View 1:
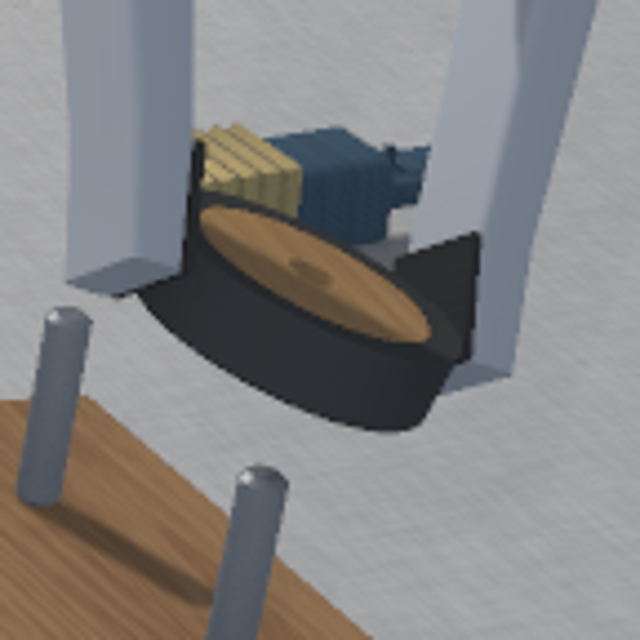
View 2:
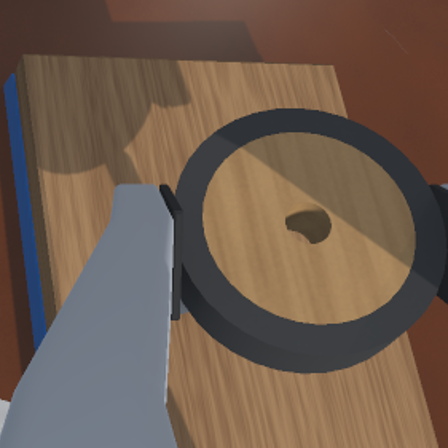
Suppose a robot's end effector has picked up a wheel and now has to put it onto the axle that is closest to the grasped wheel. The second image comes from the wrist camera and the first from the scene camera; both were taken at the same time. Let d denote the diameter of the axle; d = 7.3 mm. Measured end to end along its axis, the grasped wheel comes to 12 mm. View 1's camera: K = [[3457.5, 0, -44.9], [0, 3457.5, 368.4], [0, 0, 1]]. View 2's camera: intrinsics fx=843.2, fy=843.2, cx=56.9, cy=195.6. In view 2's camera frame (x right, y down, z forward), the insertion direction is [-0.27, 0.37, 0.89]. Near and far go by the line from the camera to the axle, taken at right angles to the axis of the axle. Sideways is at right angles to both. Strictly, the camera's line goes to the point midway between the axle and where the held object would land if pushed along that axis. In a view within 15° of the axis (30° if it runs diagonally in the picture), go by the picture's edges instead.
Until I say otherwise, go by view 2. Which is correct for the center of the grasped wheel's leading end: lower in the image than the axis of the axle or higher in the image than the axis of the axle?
lower
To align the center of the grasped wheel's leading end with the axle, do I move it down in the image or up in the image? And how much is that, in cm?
up, 0.35 cm
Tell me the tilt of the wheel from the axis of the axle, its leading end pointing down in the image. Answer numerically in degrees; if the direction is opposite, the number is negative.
+11.9
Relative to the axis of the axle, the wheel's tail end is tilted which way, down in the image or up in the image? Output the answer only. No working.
up
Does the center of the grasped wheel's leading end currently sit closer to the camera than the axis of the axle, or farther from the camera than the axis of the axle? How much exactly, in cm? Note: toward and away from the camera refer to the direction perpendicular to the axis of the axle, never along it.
closer, 0.19 cm
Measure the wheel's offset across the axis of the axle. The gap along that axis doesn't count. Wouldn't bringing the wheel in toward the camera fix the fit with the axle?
No
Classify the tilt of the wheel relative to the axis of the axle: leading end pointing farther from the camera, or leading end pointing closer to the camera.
farther
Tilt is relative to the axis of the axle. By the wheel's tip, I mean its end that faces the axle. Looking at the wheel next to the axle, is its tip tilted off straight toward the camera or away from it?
Its tip is tilted off away from the camera.
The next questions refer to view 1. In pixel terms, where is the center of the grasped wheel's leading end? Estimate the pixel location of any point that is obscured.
(275, 345)
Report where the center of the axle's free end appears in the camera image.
(265, 473)
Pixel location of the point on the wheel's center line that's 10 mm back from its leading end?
(307, 285)
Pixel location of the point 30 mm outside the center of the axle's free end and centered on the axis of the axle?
(305, 279)
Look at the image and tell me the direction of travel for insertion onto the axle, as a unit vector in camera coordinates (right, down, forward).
[-0.15, 0.91, 0.39]
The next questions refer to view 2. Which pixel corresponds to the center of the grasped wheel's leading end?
(291, 249)
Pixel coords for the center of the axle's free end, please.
(242, 258)
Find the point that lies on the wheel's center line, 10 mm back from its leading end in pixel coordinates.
(305, 227)
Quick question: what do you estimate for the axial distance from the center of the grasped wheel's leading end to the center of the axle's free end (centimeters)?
1.81 cm
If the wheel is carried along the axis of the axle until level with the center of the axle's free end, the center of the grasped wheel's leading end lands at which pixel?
(245, 277)
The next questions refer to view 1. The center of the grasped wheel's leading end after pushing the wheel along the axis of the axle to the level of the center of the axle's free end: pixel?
(251, 460)
